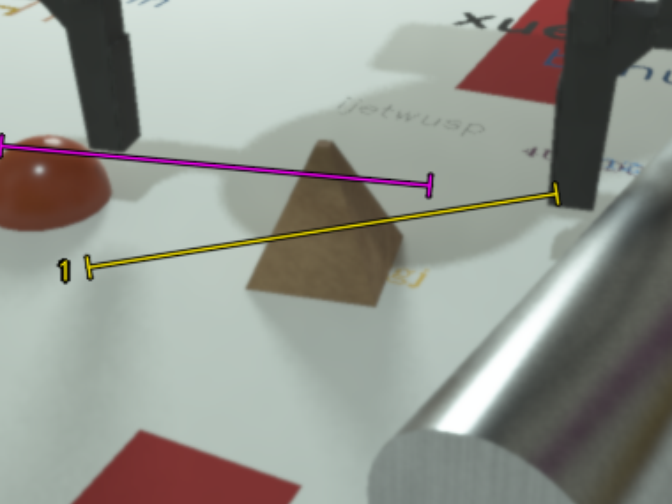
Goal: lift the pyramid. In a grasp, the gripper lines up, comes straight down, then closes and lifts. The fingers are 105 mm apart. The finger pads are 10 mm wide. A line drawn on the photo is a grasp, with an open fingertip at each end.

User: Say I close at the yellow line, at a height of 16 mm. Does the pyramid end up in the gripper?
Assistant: No.
